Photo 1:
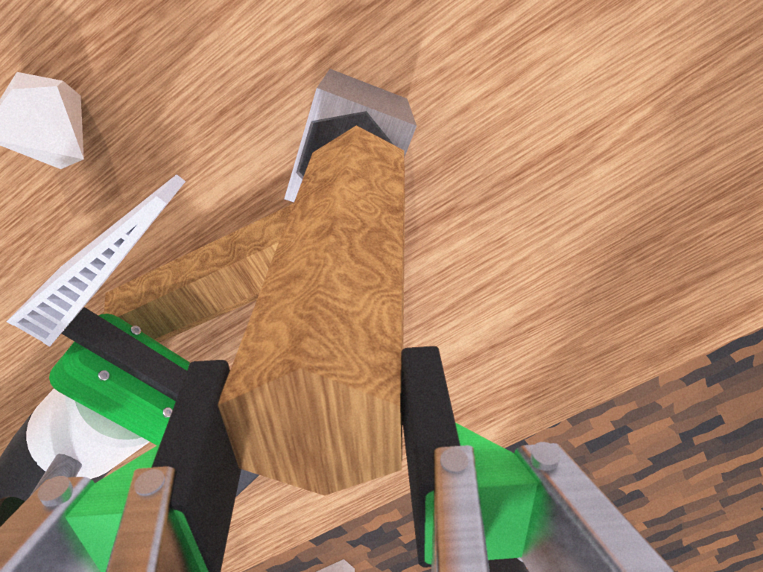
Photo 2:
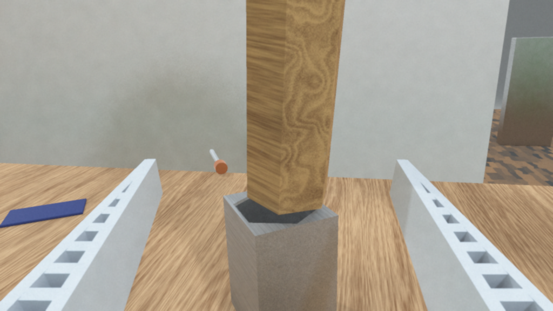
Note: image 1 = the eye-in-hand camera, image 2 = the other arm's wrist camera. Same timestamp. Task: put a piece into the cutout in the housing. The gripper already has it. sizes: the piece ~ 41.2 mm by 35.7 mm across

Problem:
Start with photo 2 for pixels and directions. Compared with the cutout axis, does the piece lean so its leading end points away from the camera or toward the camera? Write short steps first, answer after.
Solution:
If it were straight, the piece would be seen about 67° from end-on
It's seen about 59° from end-on
Its back end leans 67 - 59 = 8° toward the camera, so its leading end points away from the camera
So: away
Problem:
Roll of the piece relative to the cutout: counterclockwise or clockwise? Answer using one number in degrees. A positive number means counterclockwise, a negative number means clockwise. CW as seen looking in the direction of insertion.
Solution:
22
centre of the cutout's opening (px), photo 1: (348,163)
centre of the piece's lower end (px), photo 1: (359,176)
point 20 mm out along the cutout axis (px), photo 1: (346,178)
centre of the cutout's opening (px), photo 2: (276,204)
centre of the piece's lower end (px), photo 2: (288,191)
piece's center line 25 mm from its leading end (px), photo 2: (290,145)
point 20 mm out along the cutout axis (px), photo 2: (275,166)
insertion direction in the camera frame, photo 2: [0.03, 0.95, 0.30]
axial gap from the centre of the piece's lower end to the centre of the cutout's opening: 6.5 mm
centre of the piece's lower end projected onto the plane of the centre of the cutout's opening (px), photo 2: (288,203)
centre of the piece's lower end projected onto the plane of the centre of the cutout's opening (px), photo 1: (360,171)
